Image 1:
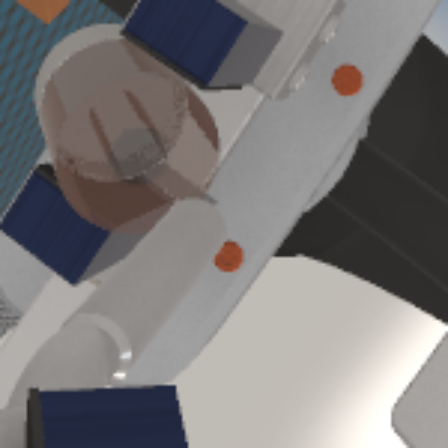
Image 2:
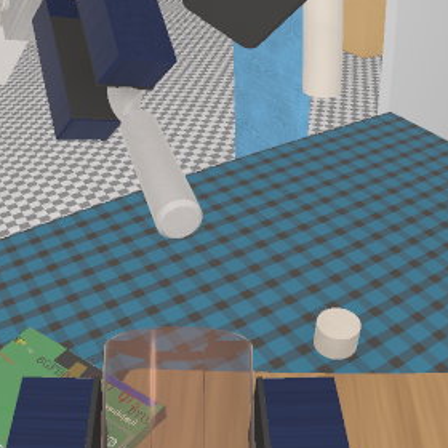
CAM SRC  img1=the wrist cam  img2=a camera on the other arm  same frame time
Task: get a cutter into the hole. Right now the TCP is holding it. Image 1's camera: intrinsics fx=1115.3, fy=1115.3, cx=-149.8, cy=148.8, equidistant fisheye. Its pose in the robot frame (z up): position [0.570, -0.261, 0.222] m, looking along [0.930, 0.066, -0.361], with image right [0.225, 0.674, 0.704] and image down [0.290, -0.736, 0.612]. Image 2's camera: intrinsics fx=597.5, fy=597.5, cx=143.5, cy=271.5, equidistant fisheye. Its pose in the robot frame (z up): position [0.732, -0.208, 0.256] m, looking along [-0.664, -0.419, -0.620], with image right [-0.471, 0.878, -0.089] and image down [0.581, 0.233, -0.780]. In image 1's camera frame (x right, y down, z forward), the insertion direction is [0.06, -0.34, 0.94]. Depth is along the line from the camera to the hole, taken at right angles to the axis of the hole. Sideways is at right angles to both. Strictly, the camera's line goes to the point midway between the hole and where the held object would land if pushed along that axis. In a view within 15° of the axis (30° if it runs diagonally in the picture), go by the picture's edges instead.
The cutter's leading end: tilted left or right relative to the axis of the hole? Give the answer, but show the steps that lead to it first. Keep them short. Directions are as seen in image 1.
Leading end at (197, 226)
30 mm back along its center line: (76, 369)
If it were straight, that would be at (286, 392)
The difference has a component of 176.6 px left
At about 13.69 px/mm, that's 176.6 / 13.69 = 12.9 mm
Its back end leans asin(12.9 / 30) = 25° that way, so its leading end points right
Answer: right
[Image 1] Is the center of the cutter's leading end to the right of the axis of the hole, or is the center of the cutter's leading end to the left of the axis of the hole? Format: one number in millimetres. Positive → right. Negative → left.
2.0
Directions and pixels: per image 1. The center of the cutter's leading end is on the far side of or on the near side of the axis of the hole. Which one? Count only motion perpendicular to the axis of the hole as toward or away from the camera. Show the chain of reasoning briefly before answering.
Image 1: leading end at (197, 226), hole at (139, 157)
Image 2: leading end at (180, 222), hole at (178, 345)
Let g be the gap along the axis, d the offset away from image 1's camera, and s the offset to the right in image 1
s ≈ 2.0 mm
In image 1 it looks 8.5 mm out along the axis: 0.39 g + 0.92 d - 0.02 s = 8.5
In image 2 it looks 15.7 mm out along the axis: 0.97 g + 0.21 d + 0.12 s = 15.7
Solving: g = 15.3 mm, d = 2.8 mm
Answer: far side
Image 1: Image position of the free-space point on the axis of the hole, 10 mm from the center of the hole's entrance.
(157, 192)
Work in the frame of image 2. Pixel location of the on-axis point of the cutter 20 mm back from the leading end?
(147, 146)
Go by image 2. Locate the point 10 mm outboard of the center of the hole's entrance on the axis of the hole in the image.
(178, 270)
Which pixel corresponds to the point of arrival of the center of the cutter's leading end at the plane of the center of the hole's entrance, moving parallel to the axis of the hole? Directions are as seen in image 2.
(181, 338)
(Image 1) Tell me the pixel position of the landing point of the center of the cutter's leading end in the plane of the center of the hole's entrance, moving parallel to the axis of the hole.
(166, 170)
